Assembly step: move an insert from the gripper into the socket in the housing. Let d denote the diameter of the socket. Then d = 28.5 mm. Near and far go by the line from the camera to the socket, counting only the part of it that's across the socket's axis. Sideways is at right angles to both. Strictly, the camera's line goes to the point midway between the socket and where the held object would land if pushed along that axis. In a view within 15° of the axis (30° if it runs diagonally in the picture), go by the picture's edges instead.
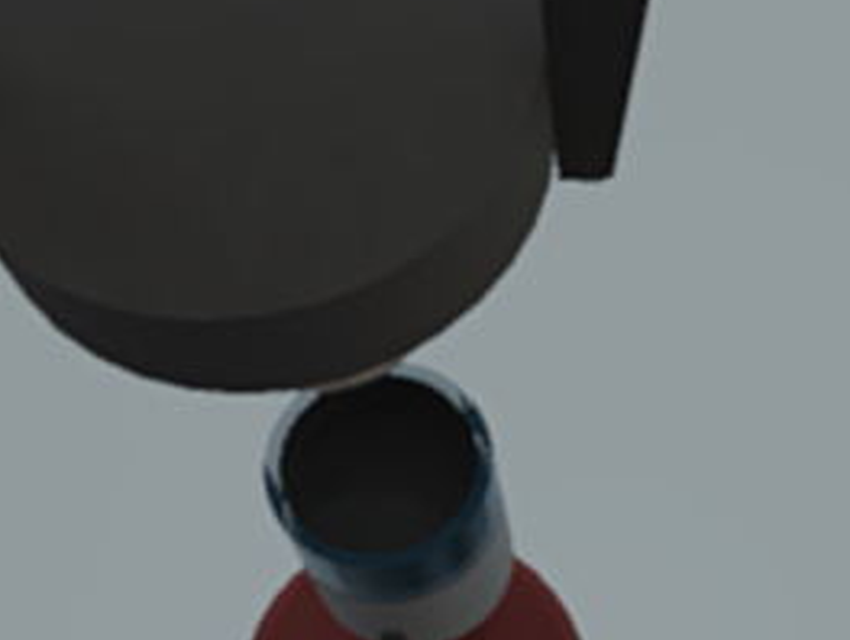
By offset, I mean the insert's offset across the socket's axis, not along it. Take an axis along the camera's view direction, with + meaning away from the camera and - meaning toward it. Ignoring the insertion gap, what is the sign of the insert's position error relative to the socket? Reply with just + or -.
+
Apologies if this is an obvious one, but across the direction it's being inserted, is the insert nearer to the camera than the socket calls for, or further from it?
further
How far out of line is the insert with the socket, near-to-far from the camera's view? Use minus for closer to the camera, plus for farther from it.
+4.9 mm
